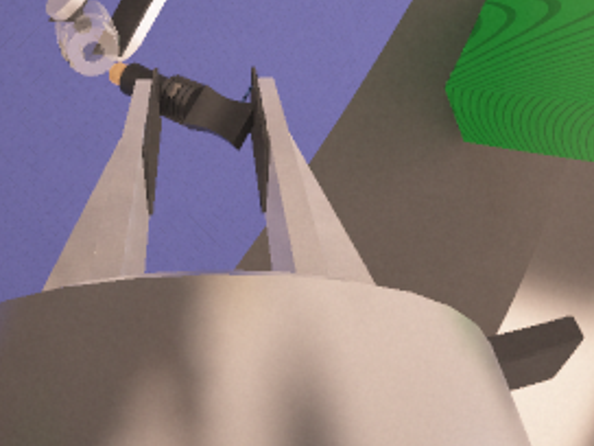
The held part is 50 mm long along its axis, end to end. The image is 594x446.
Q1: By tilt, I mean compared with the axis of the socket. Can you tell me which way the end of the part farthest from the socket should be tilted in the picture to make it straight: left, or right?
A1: Left

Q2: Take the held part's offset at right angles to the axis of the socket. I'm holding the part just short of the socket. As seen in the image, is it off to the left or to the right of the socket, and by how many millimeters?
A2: To the right, 5 mm

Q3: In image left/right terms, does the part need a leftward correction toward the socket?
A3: Yes

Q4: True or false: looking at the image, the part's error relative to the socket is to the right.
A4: True

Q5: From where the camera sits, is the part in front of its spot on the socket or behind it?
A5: behind

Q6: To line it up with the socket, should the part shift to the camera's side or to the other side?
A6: the camera's side

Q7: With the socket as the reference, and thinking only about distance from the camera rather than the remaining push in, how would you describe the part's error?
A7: Further from the camera than the target
